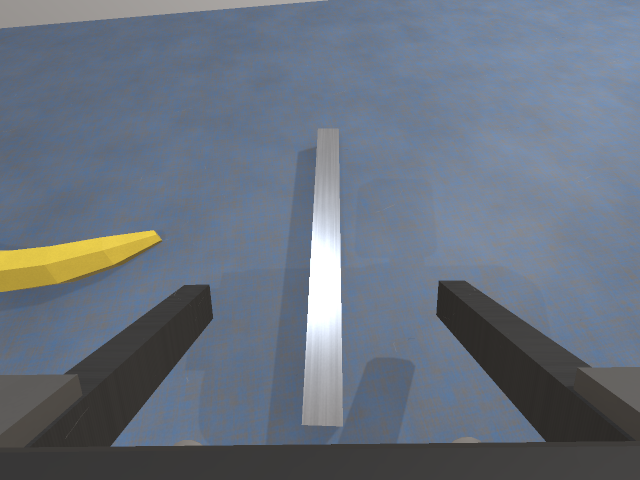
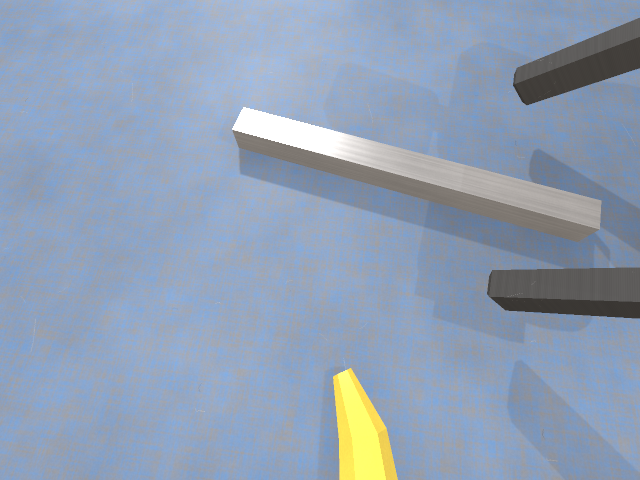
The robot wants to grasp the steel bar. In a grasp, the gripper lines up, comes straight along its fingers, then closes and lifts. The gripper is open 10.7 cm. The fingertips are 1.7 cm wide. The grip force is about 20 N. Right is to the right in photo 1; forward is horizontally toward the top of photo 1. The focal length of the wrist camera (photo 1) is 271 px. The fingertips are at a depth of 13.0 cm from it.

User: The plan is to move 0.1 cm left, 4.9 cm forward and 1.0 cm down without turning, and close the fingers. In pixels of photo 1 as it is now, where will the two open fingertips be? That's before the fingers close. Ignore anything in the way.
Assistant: [234, 229] and [410, 226]

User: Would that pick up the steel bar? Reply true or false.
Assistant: true

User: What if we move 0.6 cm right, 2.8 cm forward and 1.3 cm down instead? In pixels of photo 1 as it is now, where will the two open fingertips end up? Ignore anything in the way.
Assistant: [241, 261] and [426, 258]
